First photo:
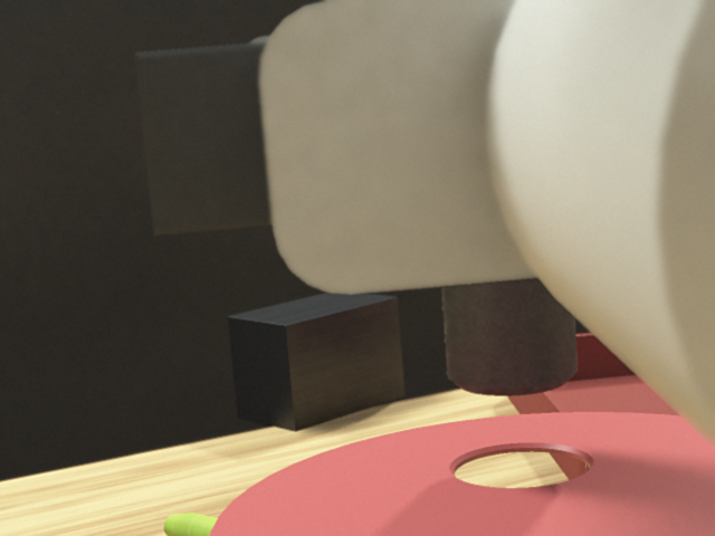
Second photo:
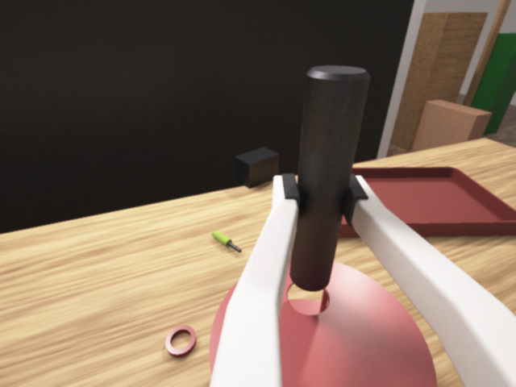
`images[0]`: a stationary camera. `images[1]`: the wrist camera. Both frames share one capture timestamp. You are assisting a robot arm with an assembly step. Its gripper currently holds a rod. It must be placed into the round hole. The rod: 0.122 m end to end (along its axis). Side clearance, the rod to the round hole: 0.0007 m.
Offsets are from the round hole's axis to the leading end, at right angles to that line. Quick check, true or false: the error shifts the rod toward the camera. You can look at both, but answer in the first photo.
False
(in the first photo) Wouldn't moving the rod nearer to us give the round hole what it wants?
Yes
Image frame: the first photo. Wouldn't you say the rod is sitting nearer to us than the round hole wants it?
No
